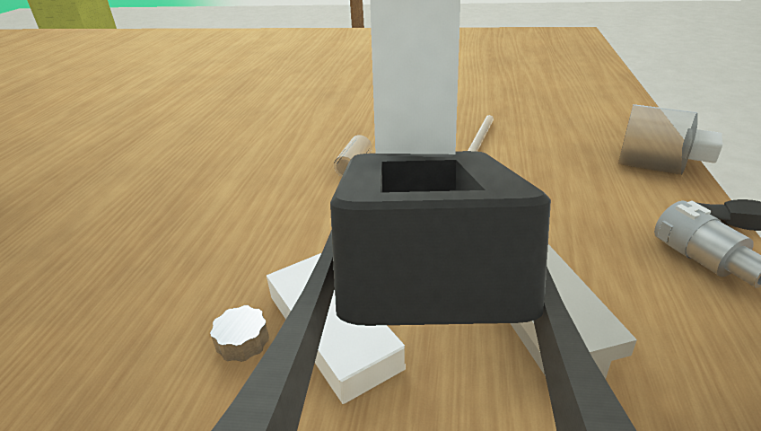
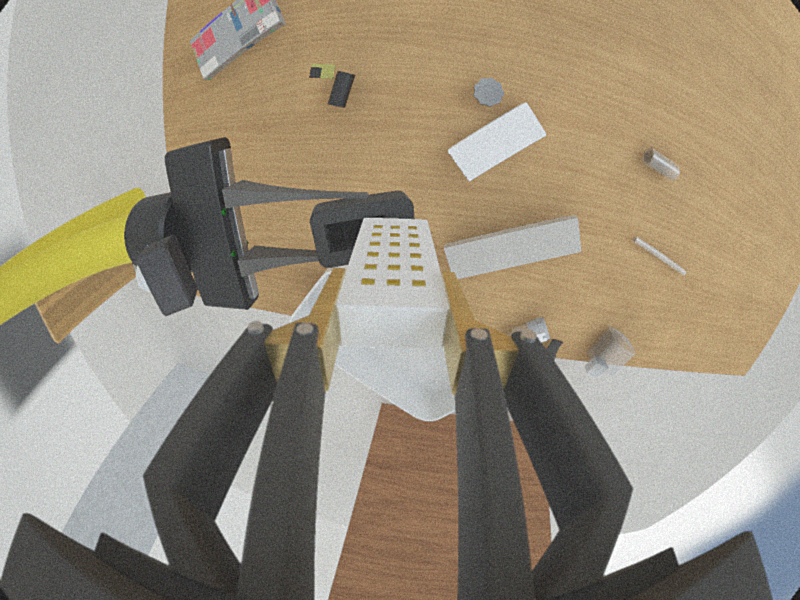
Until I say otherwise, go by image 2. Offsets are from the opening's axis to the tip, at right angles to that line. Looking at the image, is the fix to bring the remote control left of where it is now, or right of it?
The fix is to bring it left.

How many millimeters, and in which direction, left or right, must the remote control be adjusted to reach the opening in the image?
22.7 mm, left

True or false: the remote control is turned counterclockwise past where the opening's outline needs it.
False

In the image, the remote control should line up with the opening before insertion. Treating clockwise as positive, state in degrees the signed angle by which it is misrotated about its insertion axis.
+8°

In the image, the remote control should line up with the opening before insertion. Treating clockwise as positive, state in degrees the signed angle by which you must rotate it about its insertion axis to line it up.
-8°

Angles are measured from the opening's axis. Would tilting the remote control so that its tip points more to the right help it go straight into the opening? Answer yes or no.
no

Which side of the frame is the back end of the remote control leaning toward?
Left
